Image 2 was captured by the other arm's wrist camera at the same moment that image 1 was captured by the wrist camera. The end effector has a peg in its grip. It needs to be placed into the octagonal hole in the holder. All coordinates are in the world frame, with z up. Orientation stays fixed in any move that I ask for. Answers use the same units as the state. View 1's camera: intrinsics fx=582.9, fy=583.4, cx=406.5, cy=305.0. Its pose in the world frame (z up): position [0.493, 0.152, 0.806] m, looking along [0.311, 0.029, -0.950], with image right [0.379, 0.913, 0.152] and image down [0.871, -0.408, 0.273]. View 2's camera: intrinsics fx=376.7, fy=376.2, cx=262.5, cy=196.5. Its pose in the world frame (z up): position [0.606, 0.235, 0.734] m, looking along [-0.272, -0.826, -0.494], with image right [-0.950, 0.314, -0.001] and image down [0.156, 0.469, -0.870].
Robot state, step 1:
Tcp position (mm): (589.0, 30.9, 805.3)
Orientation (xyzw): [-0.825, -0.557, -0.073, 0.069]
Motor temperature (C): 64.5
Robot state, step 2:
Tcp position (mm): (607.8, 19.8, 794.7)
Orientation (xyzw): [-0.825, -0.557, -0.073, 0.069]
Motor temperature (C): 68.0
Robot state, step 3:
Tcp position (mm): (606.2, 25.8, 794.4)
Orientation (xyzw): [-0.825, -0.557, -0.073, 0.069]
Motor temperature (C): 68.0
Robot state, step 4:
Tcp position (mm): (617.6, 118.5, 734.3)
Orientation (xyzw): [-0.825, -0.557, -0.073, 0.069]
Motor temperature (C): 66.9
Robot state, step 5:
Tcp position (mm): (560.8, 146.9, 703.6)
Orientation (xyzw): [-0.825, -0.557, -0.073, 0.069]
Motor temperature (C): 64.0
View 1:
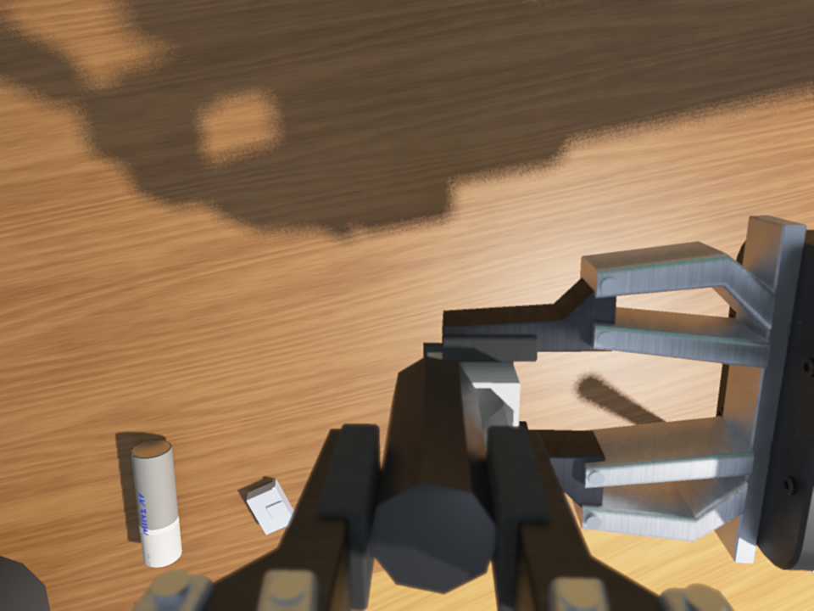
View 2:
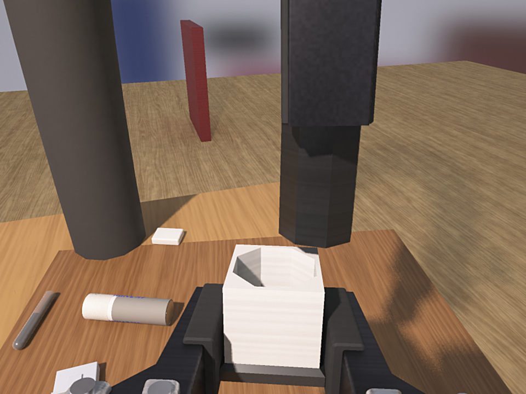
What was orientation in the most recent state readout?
[-0.825, -0.557, -0.073, 0.069]

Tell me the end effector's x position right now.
560.8

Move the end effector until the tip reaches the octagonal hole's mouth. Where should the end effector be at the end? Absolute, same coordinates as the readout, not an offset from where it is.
(575.8, 153.3, 699.9)

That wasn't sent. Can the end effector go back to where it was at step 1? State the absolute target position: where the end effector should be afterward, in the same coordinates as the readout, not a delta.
(589.0, 30.9, 805.3)
